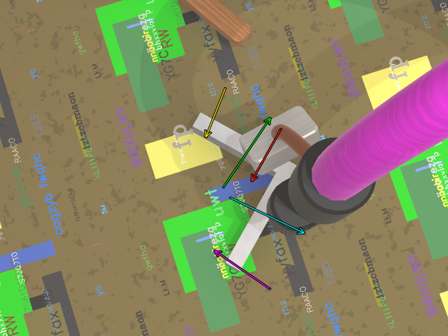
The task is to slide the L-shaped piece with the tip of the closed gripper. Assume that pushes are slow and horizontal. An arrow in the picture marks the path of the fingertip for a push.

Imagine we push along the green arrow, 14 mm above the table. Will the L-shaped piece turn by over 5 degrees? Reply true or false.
true
